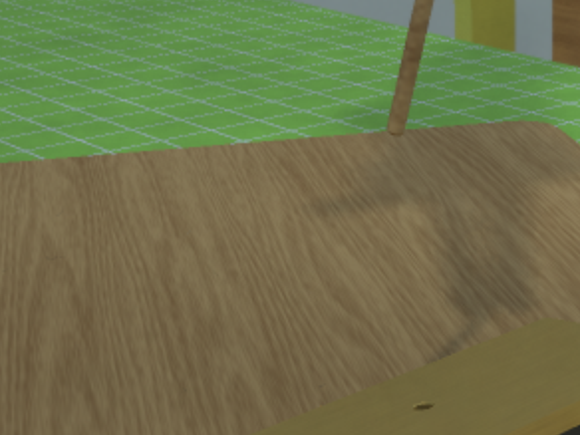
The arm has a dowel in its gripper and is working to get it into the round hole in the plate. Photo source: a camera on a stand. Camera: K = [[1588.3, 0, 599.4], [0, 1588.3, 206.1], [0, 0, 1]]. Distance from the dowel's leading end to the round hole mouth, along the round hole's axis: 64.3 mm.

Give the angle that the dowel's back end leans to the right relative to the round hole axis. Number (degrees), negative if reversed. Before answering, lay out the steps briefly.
Tip at (394, 134)
20 mm back along its center line: (413, 47)
If it were straight, that would be at (382, 45)
The difference has a component of 30.1 px to the right
At about 4.56 px/mm, that's 30.1 / 4.56 = 6.6 mm
Its back end leans asin(6.6 / 20) = 19° that way, so its tip points to the left
Answer: 19

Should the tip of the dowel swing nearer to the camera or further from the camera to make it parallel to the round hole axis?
nearer

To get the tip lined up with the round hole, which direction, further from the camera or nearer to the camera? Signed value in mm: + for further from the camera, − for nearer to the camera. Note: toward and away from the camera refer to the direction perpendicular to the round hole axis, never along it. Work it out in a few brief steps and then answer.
Tip at (394, 134), round hole at (423, 406)
Gap along the axis ≈ 64.3 mm
Pushed straight in, it lands at (429, 406)
Its miss has a component of 1.2 px nearer to the camera
Scale that way ≈ 1.38 px/mm
Offset = 1.2 / 1.38 = 0.9 mm
Answer: 0.9

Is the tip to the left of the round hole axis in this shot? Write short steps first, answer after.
Tip at (394, 134), round hole at (423, 406)
Gap along the axis ≈ 64.3 mm
Pushed straight in, it lands at (429, 406)
Its miss has a component of 6.7 px to the right
Scale that way ≈ 4.34 px/mm
Offset = 6.7 / 4.34 = 1.5 mm
Answer: no
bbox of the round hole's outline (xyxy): [413, 402, 433, 409]
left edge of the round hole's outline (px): (413, 407)
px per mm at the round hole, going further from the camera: 1.4
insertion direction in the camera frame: [0.10, 0.97, 0.21]
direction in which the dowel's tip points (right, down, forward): [-0.24, 0.94, 0.24]
